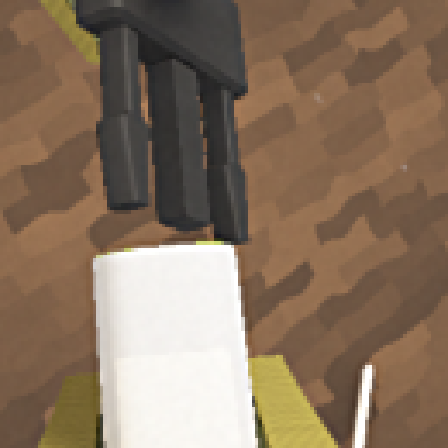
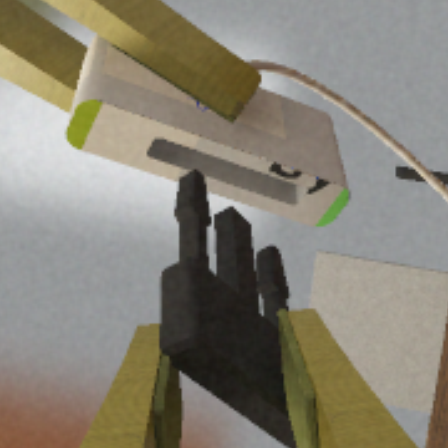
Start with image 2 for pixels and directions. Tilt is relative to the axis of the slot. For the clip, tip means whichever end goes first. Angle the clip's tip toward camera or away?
away

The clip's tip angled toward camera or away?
toward

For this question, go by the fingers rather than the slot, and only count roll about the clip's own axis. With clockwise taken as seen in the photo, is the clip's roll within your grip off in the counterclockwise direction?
Yes

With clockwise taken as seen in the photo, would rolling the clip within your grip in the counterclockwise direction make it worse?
Yes

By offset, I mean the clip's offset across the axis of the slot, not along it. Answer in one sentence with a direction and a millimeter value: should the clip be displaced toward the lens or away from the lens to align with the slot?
It should be displaced 4 mm toward the lens.

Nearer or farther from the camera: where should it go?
nearer

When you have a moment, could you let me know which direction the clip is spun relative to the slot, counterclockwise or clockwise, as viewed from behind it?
Clockwise

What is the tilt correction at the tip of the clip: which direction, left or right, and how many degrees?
Right, 1.6°
